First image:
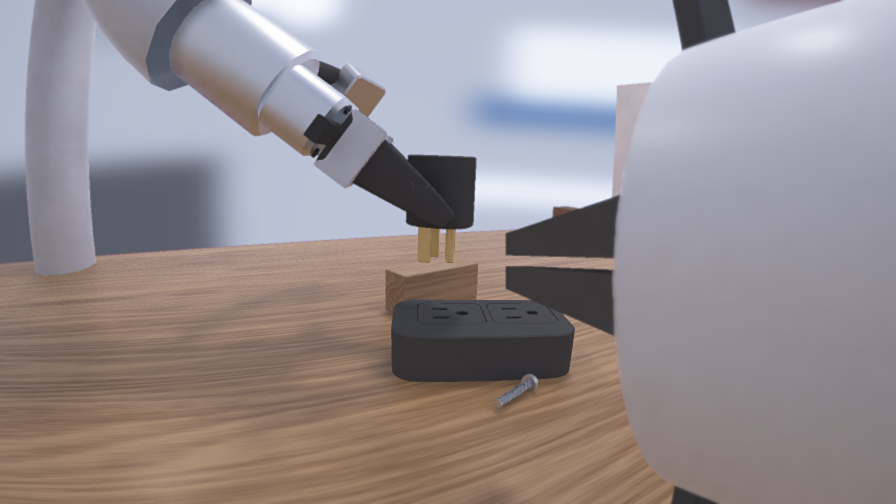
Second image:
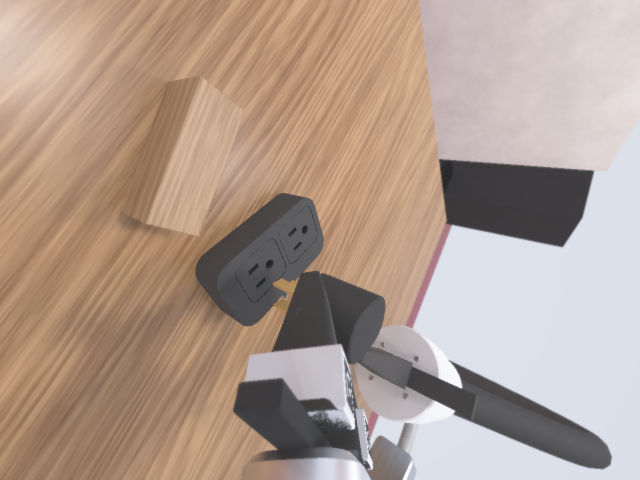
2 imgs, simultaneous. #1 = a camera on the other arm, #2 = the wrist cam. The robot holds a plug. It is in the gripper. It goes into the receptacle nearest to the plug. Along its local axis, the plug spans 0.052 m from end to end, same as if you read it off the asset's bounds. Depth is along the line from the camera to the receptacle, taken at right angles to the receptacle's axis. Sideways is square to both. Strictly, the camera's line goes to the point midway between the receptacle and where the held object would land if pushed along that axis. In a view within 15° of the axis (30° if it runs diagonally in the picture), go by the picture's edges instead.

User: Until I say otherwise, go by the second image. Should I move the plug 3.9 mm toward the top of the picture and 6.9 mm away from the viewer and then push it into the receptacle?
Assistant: Not yet. Roll the plug 23° anticlockwise, as seen from its rear end. Then make that move, and push it straight in.
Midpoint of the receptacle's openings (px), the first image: (450, 312)
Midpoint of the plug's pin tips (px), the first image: (438, 260)
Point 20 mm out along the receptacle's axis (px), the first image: (451, 274)
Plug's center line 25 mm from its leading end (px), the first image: (440, 210)
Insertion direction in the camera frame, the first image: [-0.04, 0.98, 0.20]
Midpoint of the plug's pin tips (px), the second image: (284, 288)
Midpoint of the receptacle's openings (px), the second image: (263, 270)
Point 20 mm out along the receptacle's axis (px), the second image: (286, 281)
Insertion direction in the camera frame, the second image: [-0.79, -0.25, 0.57]
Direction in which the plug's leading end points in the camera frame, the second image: [-0.79, -0.25, 0.55]
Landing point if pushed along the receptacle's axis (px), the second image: (253, 273)
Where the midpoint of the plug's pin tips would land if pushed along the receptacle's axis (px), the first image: (436, 309)
